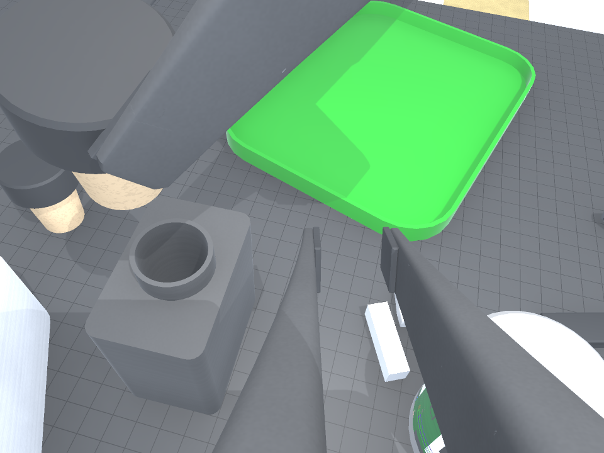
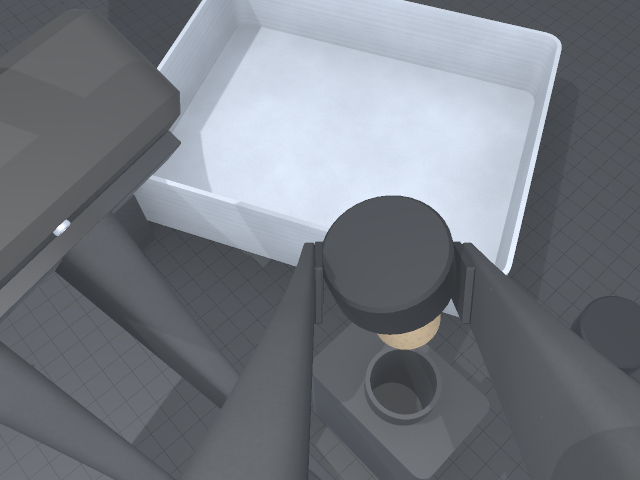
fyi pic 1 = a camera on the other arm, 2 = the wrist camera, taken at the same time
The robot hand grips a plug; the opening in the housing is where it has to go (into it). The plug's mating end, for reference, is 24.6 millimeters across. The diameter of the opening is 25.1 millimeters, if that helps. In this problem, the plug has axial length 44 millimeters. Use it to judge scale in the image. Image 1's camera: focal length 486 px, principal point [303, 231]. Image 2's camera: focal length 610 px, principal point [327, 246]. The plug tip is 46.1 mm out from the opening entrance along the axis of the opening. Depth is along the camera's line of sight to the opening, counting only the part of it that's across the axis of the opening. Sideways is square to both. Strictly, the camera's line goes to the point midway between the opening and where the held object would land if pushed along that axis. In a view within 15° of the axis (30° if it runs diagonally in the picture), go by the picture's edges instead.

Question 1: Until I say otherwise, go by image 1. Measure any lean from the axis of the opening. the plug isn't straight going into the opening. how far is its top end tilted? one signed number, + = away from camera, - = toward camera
-13.2°
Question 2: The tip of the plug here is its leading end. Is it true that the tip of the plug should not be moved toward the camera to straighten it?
No
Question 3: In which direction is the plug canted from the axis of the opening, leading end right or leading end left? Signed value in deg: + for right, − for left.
-1.2
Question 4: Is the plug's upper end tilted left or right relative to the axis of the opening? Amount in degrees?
Right, 1.2°
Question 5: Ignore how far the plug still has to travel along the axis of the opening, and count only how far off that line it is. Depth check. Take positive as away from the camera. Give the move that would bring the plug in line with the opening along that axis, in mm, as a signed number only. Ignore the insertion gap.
+4.2
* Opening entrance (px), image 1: [171, 251]
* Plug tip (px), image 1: [125, 174]
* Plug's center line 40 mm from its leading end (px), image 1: [89, 66]
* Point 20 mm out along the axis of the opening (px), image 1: [161, 216]
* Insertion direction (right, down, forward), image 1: [-0.05, 0.58, 0.81]
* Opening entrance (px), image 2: [403, 381]
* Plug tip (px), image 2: [406, 317]
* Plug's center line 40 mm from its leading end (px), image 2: [387, 257]
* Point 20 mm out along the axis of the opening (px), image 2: [409, 363]
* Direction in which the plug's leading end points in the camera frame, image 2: [0.23, 0.49, 0.84]
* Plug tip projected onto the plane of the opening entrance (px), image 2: [393, 364]
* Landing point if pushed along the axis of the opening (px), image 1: [158, 266]
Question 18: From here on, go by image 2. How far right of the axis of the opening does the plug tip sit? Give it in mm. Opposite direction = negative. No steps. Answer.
-5.2
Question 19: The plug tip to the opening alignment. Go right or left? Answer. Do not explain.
Right
